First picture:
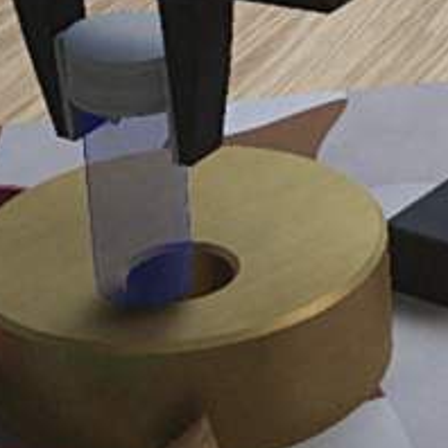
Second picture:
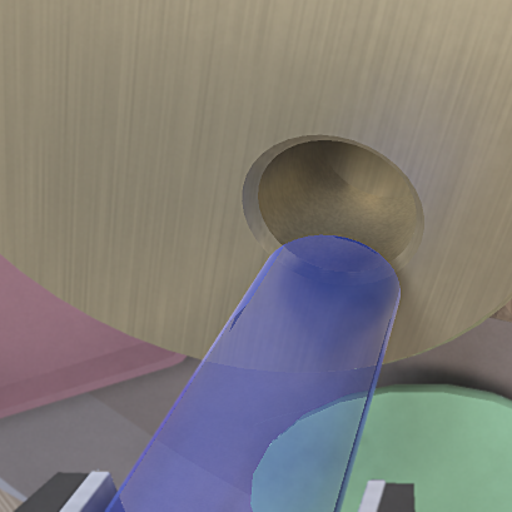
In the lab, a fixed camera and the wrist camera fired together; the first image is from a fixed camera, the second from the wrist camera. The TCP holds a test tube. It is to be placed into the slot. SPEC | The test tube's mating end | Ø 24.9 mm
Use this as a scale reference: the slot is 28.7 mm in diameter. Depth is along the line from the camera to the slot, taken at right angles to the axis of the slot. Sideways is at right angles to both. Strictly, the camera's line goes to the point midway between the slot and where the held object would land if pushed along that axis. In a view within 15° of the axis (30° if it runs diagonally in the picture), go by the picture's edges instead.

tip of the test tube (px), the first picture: (144, 283)
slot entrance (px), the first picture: (178, 270)
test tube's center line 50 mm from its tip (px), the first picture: (132, 108)
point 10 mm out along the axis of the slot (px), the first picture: (174, 237)
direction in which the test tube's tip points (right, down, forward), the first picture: [0.02, 0.84, 0.54]
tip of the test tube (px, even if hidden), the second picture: (333, 286)
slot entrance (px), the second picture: (334, 215)
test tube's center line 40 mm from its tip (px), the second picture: (239, 496)
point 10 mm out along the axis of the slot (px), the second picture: (312, 247)
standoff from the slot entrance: 3.2 mm
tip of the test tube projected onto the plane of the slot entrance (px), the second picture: (339, 275)
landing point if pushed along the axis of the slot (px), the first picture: (145, 294)
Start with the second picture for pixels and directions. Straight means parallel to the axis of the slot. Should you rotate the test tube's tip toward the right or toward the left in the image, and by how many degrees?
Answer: Toward the right, 4.0°
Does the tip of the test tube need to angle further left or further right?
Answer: Further right
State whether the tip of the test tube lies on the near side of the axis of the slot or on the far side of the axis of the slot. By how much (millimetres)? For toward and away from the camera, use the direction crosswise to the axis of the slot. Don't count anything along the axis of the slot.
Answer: far side, 12.2 mm
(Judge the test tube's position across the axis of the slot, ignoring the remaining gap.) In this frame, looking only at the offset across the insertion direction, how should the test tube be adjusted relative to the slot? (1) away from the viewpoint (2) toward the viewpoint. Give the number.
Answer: 2
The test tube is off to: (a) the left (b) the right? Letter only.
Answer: b
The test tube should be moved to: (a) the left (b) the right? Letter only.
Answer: a
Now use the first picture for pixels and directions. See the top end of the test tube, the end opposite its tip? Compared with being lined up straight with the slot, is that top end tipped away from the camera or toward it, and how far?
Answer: Toward the camera, 3.0 degrees.
